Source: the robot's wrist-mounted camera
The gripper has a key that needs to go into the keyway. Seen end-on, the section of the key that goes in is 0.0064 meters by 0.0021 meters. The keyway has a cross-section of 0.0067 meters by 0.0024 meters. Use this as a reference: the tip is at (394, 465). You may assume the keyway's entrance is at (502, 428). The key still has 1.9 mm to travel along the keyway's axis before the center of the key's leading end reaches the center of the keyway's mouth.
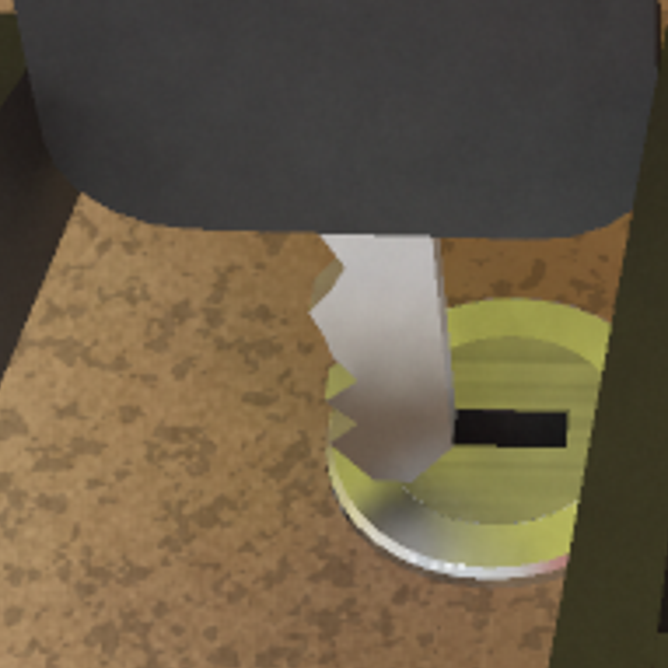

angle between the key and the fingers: 67 degrees
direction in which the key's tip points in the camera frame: [-0.03, 0.67, 0.74]
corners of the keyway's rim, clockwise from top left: (440, 409), (569, 411), (566, 448), (436, 446)
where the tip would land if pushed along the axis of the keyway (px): (398, 486)
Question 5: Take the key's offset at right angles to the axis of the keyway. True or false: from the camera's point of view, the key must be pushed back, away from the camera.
True
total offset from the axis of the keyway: 0.0064 m
